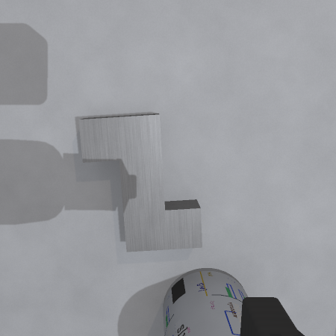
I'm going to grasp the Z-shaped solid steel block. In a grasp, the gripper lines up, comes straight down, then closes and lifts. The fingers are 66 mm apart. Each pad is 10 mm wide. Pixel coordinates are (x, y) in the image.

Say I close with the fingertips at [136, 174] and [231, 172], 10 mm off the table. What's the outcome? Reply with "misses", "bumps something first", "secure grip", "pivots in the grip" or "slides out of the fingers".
bumps something first
